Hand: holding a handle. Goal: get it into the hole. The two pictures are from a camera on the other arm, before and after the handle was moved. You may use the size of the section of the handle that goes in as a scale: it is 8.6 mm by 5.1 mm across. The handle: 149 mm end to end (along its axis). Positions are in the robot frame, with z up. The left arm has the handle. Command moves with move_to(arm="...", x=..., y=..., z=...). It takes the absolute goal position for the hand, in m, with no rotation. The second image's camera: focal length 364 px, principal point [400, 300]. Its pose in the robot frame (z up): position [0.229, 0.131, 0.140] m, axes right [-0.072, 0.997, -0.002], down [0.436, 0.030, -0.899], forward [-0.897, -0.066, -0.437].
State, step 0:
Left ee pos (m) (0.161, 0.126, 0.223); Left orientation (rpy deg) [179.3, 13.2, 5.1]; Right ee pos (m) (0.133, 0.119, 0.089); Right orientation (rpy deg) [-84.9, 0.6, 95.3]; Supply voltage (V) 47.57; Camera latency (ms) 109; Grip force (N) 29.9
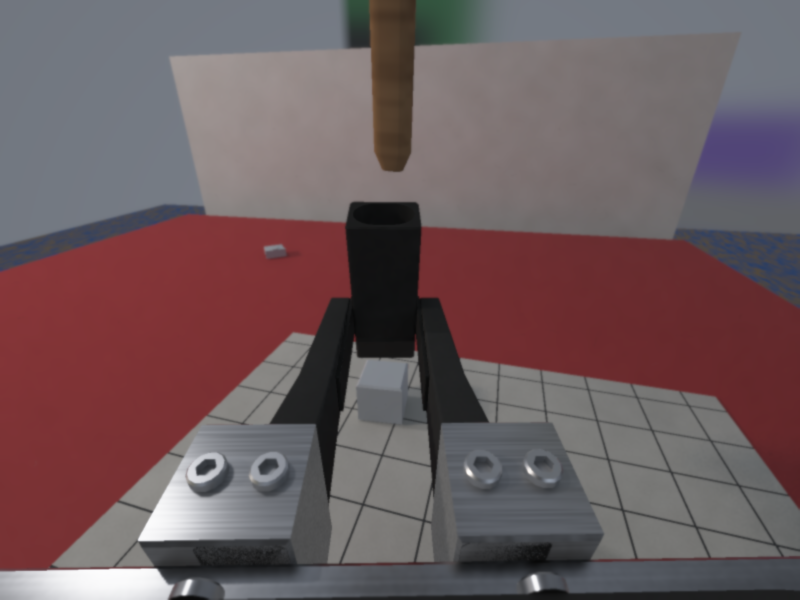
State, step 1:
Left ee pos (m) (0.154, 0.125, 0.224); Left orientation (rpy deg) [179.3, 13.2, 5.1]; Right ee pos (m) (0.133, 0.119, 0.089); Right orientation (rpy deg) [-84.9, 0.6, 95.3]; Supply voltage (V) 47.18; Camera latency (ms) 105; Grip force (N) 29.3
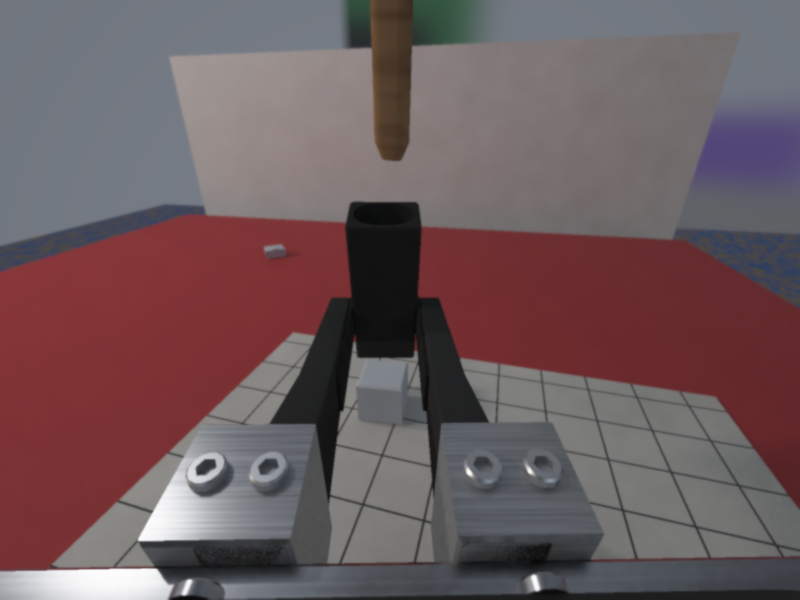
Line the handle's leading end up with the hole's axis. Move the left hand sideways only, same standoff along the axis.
move_to(arm="left", x=0.163, y=0.124, z=0.222)
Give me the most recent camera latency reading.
105 ms
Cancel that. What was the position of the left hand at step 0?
(0.161, 0.126, 0.223)
